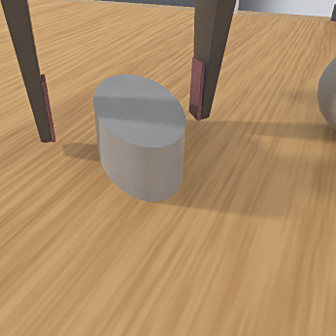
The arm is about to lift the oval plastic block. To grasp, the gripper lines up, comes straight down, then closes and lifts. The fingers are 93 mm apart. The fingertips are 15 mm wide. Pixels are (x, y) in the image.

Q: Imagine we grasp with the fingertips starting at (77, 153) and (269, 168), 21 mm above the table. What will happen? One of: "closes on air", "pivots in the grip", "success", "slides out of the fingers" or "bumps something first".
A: slides out of the fingers
